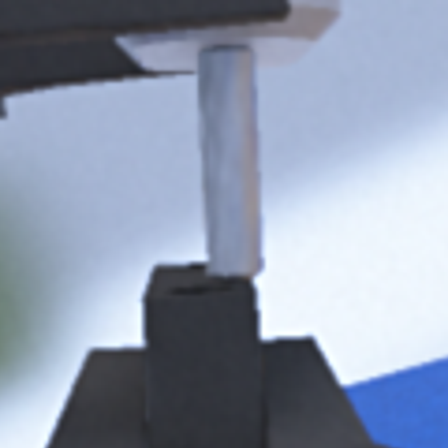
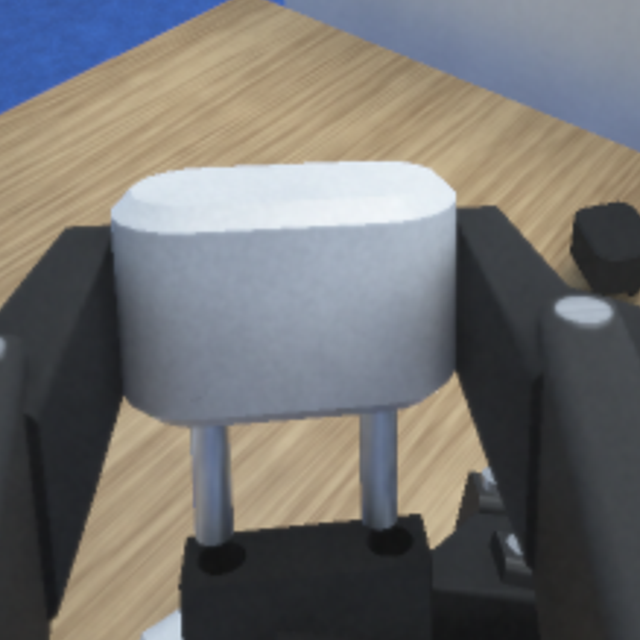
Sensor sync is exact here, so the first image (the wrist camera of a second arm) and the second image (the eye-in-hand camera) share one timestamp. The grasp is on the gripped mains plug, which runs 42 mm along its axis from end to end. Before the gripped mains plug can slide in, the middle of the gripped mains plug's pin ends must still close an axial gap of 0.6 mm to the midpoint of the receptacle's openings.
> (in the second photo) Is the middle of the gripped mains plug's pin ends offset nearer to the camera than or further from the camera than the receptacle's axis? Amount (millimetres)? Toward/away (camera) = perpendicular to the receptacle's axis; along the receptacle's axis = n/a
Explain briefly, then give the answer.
The second photo: tip at (298, 528), receptacle at (307, 549)
The first photo: tip at (232, 266), receptacle at (199, 276)
Let g be the gap along the axis, d the offset away from the second photo's camera, and s the offset to the right in the second photo
s ≈ -0.9 mm
In the second photo it looks 2.2 mm out along the axis: 0.8 g + 0.6 d = 2.2
In the first photo it looks 2.8 mm across the axis (right is positive): 1.0 d = 2.8
Solving: g = 0.7 mm, d = 2.8 mm
Final answer: Further, 2.8 mm

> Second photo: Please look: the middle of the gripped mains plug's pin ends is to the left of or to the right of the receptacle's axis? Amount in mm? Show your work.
Tip at (298, 528), receptacle at (307, 549)
Gap along the axis ≈ 0.6 mm
Pushed straight in, it lands at (298, 533)
Its miss has a component of 8.2 px to the left
Scale that way ≈ 8.8 px/mm
Offset = 8.2 / 8.8 = 0.9 mm
Final answer: Left, 0.9 mm

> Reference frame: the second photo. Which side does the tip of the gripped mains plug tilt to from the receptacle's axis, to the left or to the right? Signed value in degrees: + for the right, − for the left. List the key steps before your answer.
Tip at (298, 528)
30 mm back along its center line: (290, 284)
If it were straight, that would be at (290, 284)
The difference has a component of 0.0 px to the right
At about 9.17 px/mm, that's 0.0 / 9.17 = 0.0 mm
Its rear end leans asin(0.0 / 30) = 0° that way
Final answer: 0

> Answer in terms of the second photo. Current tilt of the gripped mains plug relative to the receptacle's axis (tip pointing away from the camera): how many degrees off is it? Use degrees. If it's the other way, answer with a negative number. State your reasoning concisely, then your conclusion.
If it were straight, the gripped mains plug would be seen about 54° from end-on
It's seen about 54° from end-on
Its rear end leans 54 - 54 = 0°
Final answer: 0

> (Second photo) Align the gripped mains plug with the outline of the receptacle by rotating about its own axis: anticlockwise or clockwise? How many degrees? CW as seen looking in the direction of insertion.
0°

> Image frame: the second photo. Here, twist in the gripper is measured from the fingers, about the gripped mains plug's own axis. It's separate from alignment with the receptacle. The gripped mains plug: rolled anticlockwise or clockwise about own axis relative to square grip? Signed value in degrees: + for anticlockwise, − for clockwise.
0
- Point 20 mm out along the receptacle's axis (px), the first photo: (188, 39)
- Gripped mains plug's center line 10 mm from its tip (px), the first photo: (227, 149)
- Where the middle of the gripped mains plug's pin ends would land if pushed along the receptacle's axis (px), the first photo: (232, 273)
